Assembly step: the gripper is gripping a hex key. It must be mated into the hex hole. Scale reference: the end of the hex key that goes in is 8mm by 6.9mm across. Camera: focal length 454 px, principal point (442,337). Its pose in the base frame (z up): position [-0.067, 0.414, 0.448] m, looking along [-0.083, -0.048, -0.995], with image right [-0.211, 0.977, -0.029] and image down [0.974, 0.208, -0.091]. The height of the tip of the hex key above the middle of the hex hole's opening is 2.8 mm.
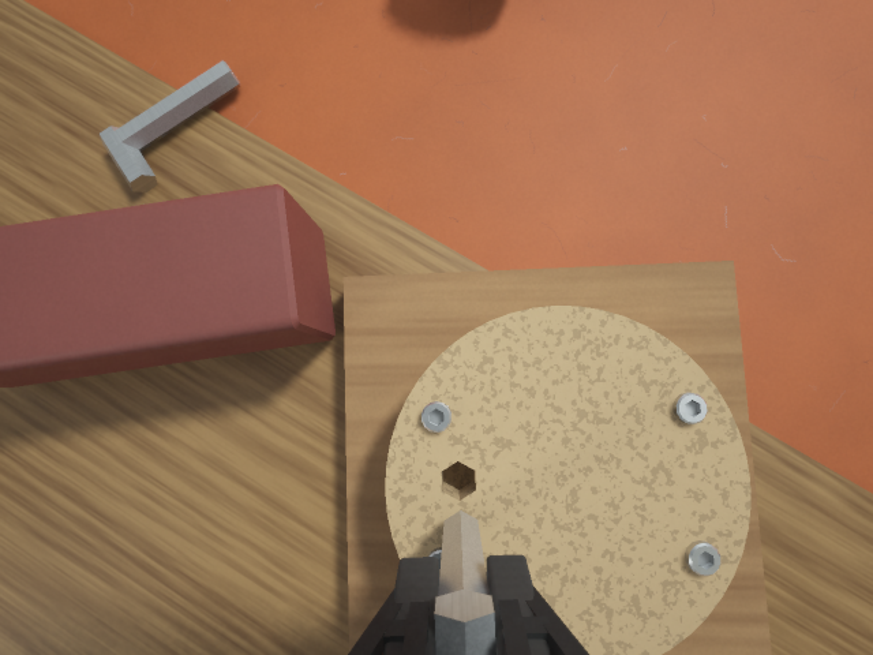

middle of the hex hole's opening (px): (458,480)
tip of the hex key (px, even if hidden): (461,529)
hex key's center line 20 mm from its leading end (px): (462,570)
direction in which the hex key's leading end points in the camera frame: [0.03, 0.09, 1.00]
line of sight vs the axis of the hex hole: 12 degrees
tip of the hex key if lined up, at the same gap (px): (458,483)
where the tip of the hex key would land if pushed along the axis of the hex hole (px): (461,525)

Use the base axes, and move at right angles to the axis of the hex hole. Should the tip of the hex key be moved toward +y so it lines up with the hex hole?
no

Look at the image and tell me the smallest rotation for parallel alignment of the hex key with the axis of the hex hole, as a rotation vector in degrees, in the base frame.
[0, 0, 0]

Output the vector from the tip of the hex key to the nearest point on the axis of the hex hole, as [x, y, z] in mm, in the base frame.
[-8.8, -2.4, 0.0]

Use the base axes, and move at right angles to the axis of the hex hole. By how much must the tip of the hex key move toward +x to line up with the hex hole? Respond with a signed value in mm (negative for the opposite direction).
-9

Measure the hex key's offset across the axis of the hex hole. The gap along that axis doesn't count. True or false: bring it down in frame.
False

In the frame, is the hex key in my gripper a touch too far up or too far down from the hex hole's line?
down
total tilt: 0 degrees
